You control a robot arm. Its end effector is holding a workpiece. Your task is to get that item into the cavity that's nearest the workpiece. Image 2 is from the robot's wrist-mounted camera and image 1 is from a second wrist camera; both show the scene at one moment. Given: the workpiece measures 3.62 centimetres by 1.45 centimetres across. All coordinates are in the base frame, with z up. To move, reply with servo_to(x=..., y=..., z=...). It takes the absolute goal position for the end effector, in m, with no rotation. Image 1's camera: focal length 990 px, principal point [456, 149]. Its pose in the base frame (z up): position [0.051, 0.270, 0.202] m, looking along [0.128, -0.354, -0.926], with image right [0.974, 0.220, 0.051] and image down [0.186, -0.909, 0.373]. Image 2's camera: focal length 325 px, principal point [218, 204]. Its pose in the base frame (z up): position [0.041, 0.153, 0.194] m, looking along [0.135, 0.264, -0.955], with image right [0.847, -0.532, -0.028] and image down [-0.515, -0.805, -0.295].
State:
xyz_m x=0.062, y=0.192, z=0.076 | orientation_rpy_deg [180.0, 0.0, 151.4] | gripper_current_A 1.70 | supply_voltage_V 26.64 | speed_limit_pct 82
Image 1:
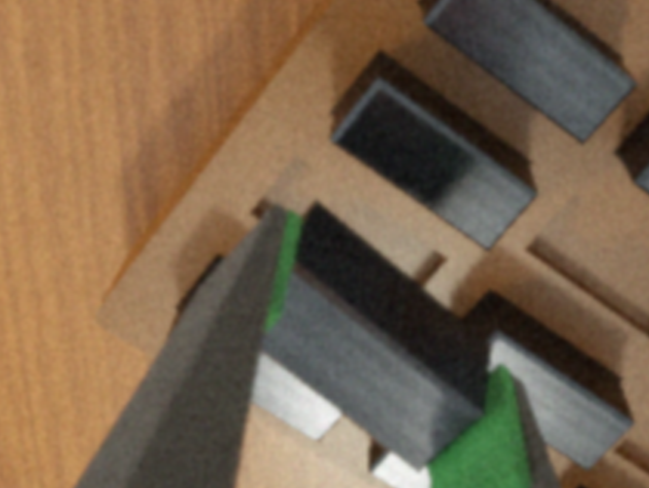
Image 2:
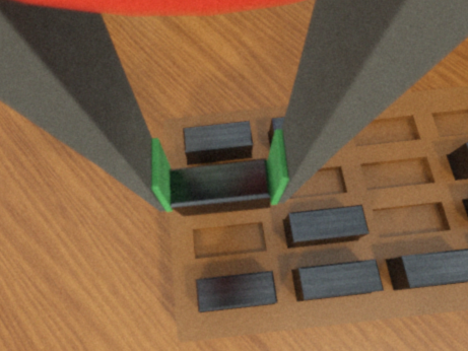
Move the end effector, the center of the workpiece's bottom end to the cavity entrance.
servo_to(x=0.058, y=0.182, z=0.036)
